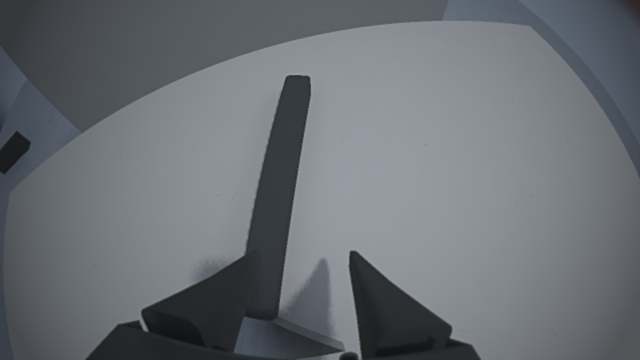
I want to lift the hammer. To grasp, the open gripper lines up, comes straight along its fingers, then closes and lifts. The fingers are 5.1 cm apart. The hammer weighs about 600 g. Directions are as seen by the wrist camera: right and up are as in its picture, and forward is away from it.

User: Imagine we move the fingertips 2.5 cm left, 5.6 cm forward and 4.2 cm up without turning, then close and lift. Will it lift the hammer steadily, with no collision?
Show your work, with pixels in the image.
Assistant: Open fingertips: (246, 185) and (309, 185)
Their height above the table: 1.2 cm
Way in: clear.
The fingers overlap it by 1.6 cm from their tips.
Width at the pads: 2.6 cm
Once gripped, the pads press on it about 5° from head-on.
Weight: about 600 g
Center of mass: (252, 314)
That's more twist than the pads can resist.
Answer: No.

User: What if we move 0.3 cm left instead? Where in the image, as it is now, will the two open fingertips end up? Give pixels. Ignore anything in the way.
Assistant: (256, 257) and (343, 259)

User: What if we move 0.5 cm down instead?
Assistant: (262, 265) and (348, 267)
